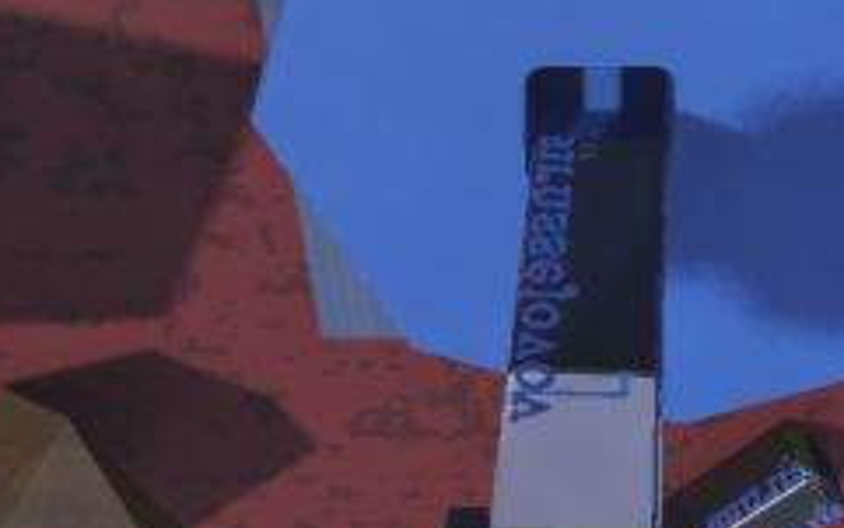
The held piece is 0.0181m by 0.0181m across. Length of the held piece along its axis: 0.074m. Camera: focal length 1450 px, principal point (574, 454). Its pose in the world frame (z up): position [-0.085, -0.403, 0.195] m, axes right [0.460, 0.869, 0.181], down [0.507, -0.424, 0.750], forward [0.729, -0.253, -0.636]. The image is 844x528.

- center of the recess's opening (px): (598, 129)
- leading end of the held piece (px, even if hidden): (599, 189)
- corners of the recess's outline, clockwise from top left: (521, 65), (677, 65), (669, 188), (525, 188)
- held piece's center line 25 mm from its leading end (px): (591, 313)
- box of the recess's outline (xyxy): [521, 65, 677, 188]
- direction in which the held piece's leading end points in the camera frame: [0.05, -0.75, 0.66]
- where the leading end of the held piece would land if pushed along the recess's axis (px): (598, 151)

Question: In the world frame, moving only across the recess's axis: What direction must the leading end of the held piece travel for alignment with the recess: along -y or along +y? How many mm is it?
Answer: 1.8 mm +y

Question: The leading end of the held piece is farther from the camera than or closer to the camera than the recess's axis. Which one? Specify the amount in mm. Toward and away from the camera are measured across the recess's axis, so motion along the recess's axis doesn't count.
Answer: 3.9 mm farther

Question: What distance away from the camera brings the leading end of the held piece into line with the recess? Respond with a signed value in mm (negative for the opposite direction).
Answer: -3.9

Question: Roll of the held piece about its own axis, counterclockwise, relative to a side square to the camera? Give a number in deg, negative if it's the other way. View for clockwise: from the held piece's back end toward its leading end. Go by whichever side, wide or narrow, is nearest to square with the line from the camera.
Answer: 2

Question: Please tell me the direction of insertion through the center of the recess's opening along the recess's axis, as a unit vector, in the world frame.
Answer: [0.08, 0.16, -0.98]

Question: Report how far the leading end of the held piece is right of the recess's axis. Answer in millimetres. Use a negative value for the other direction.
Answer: -0.1

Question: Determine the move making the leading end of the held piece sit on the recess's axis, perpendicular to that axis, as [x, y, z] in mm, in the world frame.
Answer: [-3.5, 1.8, 0.0]

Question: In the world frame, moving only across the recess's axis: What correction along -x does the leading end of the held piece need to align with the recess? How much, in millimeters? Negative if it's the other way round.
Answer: 3.5

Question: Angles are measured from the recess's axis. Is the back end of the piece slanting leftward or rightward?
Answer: It slants leftward.

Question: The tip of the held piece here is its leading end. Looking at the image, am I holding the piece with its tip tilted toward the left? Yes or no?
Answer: No
